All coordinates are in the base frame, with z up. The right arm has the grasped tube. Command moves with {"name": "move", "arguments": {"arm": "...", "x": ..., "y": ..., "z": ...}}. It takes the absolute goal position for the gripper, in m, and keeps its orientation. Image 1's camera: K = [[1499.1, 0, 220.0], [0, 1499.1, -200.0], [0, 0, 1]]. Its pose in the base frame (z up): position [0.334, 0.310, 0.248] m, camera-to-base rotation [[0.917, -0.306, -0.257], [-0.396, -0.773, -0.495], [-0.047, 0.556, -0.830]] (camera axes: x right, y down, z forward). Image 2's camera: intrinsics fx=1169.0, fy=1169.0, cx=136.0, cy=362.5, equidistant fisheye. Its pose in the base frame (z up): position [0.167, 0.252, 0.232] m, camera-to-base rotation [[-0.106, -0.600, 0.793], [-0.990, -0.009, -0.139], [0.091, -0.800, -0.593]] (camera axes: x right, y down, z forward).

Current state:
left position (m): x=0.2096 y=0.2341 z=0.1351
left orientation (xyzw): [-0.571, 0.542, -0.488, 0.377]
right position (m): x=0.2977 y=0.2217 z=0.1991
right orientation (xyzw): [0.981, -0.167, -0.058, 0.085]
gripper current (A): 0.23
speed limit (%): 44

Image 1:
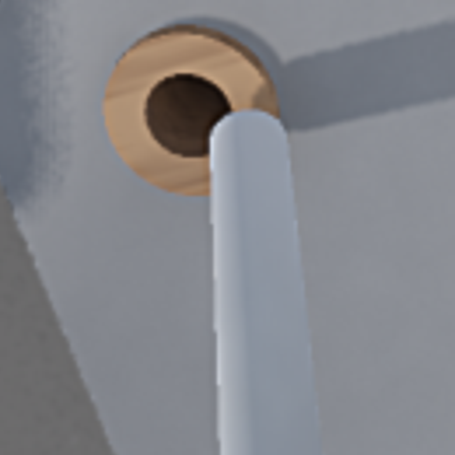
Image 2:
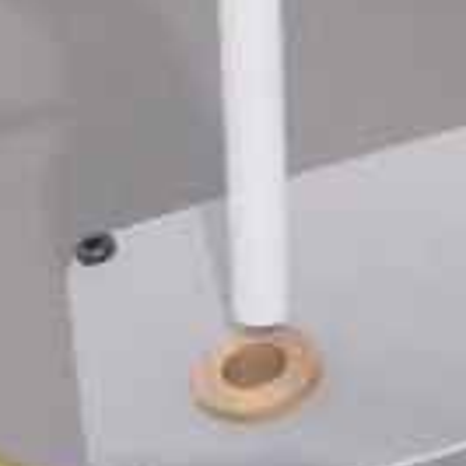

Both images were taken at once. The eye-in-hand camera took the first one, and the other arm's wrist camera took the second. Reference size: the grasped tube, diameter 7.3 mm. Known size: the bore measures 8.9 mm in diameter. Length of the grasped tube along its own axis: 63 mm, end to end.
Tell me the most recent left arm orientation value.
[-0.571, 0.542, -0.488, 0.377]
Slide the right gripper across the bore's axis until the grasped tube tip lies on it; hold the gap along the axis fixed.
{"name": "move", "arguments": {"arm": "right", "x": 0.2918, "y": 0.2243, "z": 0.1981}}
